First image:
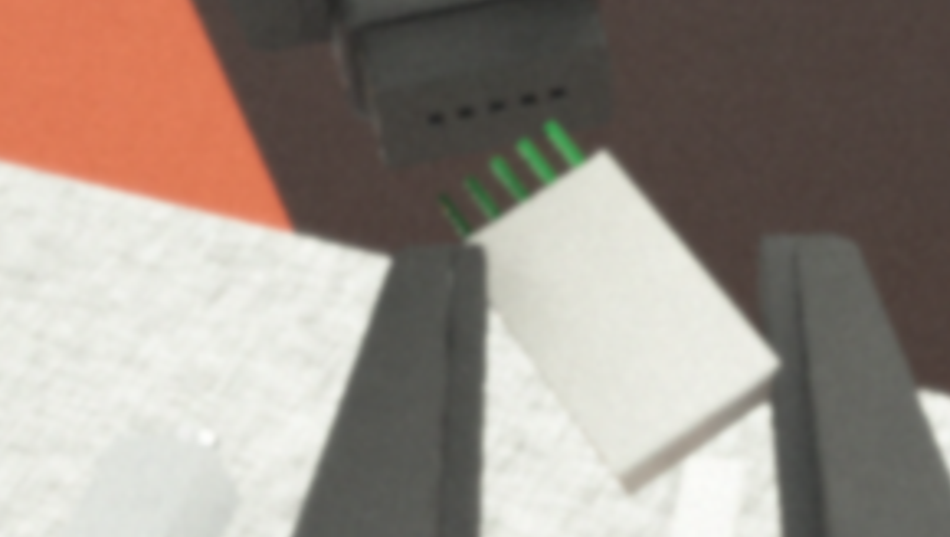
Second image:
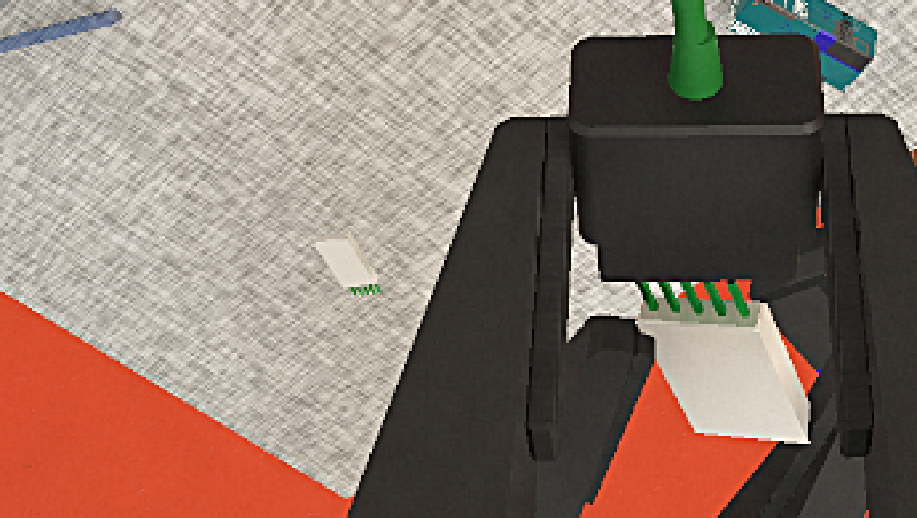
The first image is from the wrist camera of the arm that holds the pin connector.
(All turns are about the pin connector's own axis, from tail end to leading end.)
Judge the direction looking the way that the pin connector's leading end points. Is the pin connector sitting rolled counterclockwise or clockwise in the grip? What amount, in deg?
15° counterclockwise
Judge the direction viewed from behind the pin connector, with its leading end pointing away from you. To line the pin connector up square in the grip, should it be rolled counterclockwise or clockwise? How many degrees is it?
15° clockwise
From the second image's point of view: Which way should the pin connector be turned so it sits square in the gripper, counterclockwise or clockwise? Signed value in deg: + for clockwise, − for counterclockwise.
-15
